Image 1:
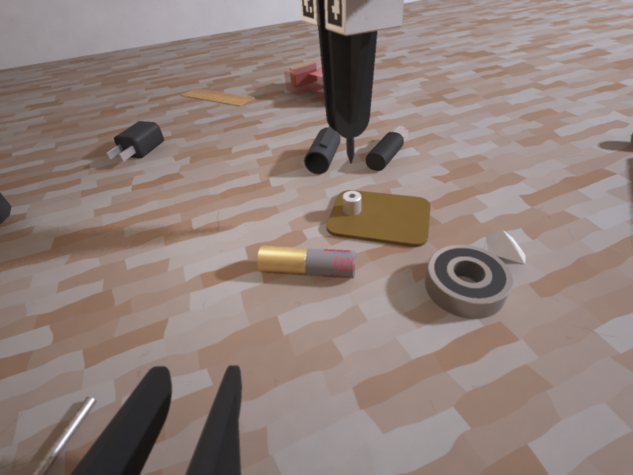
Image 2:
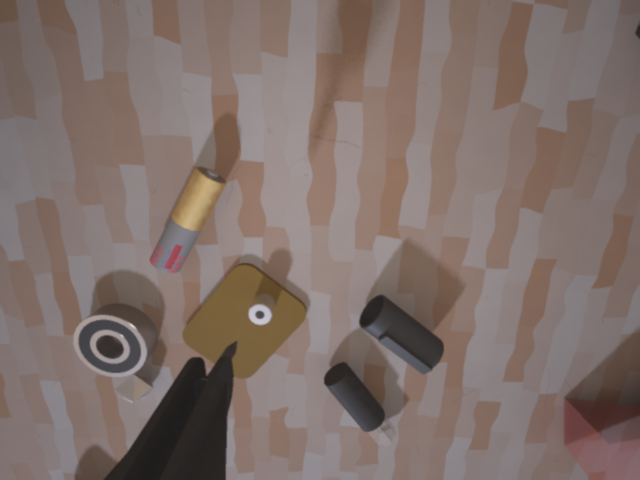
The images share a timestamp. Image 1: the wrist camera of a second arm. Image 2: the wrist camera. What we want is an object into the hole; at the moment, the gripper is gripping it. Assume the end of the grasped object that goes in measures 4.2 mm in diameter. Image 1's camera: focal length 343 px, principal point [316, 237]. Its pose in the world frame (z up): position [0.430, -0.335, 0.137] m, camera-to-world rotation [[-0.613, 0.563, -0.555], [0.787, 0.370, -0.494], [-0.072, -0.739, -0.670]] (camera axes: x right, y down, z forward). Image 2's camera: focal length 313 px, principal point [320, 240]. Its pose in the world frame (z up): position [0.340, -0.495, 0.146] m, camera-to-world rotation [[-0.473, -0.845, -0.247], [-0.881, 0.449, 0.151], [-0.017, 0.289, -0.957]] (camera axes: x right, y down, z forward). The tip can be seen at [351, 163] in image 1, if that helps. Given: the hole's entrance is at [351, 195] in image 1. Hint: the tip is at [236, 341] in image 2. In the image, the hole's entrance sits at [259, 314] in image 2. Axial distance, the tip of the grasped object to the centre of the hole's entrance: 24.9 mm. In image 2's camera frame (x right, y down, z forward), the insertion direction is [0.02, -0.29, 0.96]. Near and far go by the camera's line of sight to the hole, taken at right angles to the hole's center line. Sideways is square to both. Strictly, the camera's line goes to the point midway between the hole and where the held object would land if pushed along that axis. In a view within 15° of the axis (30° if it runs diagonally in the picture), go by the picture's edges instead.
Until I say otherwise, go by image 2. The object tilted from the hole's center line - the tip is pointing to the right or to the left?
right
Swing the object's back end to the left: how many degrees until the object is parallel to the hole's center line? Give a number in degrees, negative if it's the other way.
-5.4
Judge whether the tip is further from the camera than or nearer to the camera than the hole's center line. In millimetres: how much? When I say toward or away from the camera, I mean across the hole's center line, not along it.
0.8 mm nearer
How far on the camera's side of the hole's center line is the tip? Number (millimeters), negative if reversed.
0.8
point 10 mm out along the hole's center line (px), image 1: [351, 181]
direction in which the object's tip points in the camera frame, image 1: [0.11, 0.67, 0.73]
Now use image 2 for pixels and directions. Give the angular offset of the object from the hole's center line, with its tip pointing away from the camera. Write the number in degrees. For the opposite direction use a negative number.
2.1
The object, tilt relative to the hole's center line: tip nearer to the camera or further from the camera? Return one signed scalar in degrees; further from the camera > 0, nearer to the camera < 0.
2.1
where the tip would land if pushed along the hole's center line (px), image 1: [351, 200]
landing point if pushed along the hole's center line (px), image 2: [251, 309]
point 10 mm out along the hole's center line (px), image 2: [255, 326]
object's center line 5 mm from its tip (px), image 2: [232, 348]
